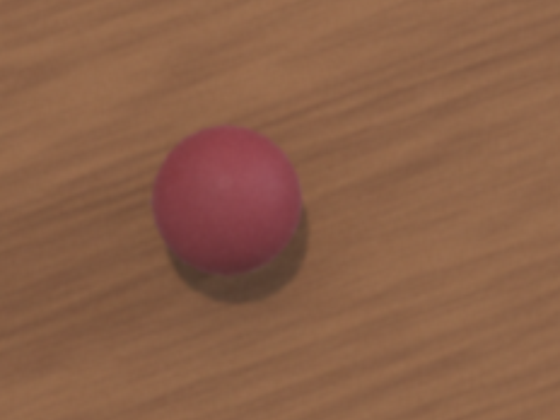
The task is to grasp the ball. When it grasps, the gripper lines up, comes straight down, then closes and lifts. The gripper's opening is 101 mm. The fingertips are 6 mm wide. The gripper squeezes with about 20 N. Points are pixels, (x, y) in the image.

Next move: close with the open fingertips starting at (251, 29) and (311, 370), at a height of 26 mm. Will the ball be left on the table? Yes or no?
Yes
